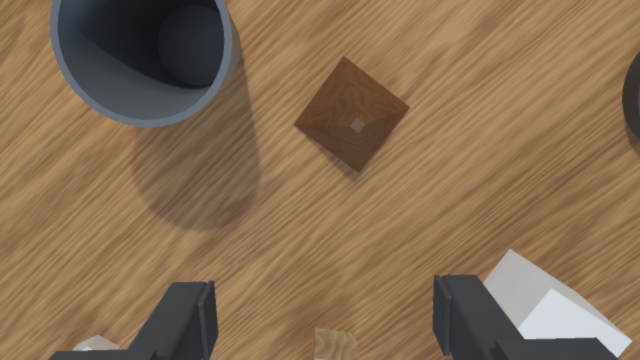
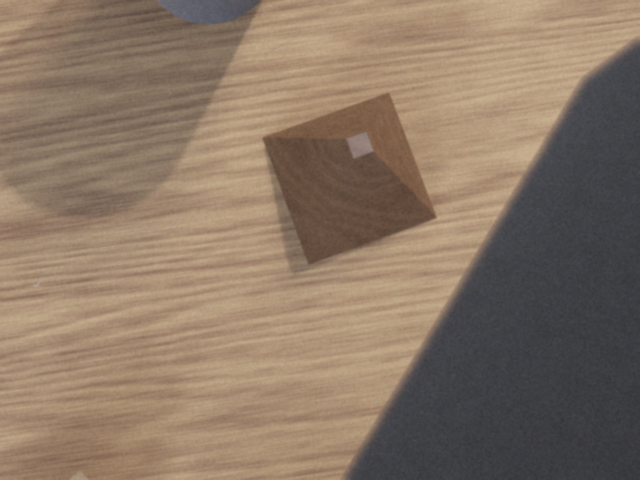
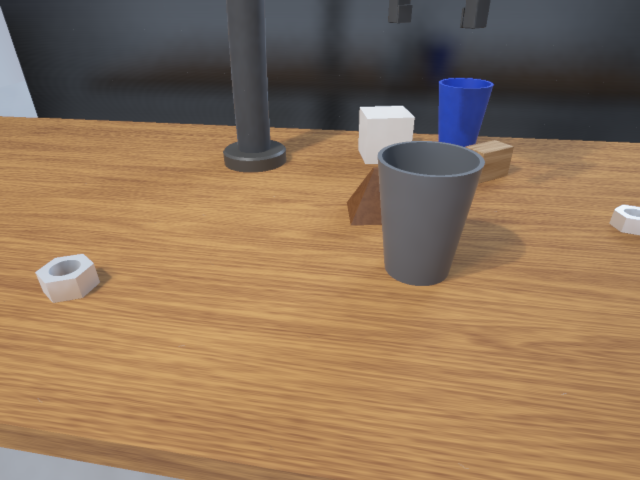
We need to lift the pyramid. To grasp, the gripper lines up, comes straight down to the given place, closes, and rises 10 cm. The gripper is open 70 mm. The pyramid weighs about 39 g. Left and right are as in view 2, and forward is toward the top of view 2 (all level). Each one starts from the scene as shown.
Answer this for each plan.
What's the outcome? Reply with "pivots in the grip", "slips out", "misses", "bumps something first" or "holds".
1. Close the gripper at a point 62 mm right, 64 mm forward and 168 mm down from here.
bumps something first
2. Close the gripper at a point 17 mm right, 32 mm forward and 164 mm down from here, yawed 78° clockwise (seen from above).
slips out
